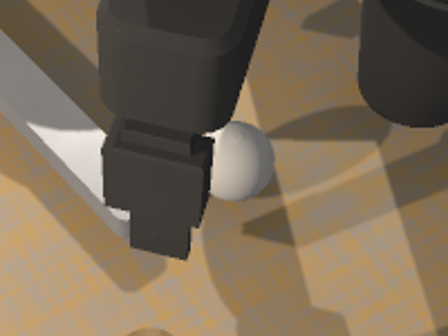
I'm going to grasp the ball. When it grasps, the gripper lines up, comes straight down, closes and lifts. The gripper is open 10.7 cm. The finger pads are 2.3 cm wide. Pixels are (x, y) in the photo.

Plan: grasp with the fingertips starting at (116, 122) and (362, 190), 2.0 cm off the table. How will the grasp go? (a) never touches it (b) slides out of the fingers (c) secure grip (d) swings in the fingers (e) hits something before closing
c
